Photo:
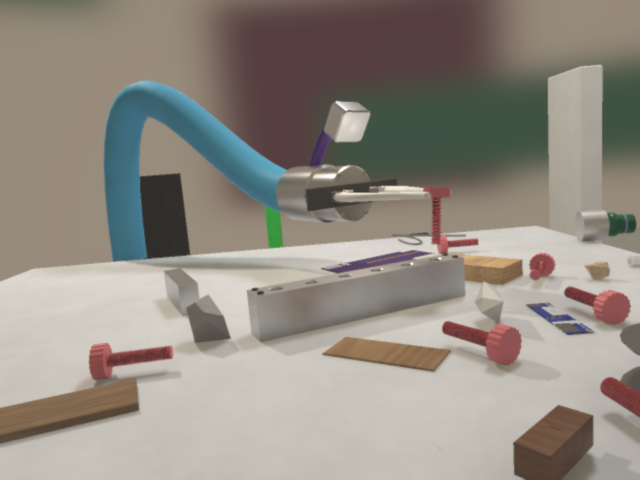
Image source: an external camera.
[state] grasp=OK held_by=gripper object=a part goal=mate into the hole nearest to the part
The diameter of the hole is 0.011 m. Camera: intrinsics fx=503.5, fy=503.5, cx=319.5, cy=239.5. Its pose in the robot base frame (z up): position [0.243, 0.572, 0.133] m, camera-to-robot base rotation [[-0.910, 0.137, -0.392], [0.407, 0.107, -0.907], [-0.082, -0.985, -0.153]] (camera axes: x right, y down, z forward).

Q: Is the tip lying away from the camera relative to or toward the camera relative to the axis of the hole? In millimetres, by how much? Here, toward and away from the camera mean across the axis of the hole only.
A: Hard to tell from this view: somewhere between 6.0 mm toward and 13.0 mm away. I'd look again from closer, or from another side.

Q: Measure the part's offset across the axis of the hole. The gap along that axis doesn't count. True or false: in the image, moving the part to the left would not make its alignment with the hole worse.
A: True

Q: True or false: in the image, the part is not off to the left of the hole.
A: True

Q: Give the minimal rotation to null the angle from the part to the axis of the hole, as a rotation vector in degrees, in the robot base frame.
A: [-3, 6, 0]

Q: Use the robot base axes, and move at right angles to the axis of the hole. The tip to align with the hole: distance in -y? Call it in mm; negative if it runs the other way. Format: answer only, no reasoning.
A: 1.8

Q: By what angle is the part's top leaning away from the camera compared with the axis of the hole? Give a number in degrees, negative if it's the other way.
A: 6

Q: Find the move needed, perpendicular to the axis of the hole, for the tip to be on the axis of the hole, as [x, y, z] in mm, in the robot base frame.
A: [0.7, -1.8, 0.0]

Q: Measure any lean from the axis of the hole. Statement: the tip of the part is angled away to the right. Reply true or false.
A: false
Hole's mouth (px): (435, 259)
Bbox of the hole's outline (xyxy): [428, 257, 441, 260]
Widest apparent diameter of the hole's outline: 12 px
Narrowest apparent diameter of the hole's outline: 2 px
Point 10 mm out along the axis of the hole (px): (434, 248)
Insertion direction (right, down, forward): [0.08, 0.98, 0.15]
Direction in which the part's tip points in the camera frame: [0.01, 1.00, 0.07]
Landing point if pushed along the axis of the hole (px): (436, 259)
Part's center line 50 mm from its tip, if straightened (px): (433, 189)
